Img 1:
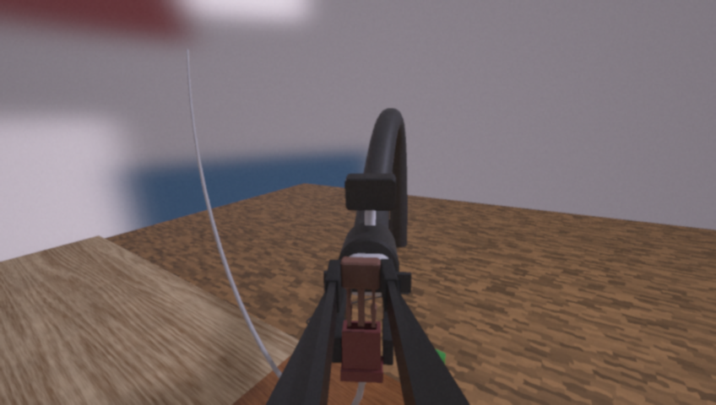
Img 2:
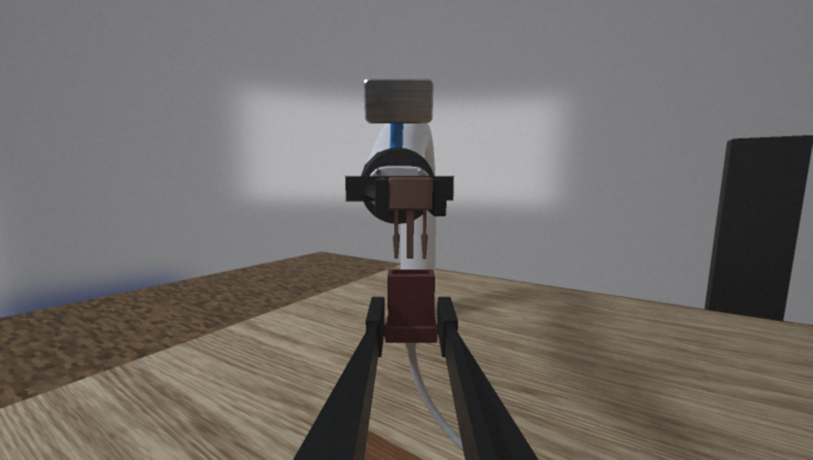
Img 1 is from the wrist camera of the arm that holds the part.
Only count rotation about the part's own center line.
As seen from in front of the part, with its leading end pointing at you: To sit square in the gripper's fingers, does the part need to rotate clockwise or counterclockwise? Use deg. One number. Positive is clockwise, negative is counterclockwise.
6
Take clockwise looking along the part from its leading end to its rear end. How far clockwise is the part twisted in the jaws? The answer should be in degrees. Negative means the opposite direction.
-6
